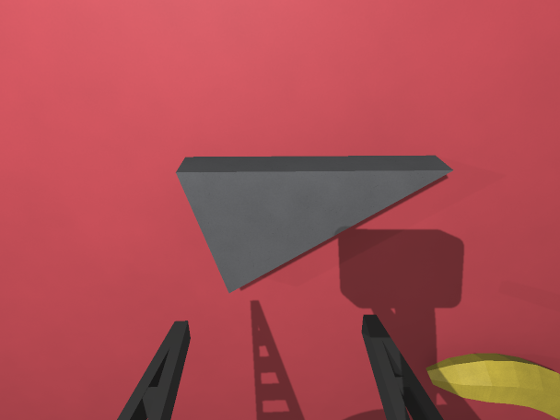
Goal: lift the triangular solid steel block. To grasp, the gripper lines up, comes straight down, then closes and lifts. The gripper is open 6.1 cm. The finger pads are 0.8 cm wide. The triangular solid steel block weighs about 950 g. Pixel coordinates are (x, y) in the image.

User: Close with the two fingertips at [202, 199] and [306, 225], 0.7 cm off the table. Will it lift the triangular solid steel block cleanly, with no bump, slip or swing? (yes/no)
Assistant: no
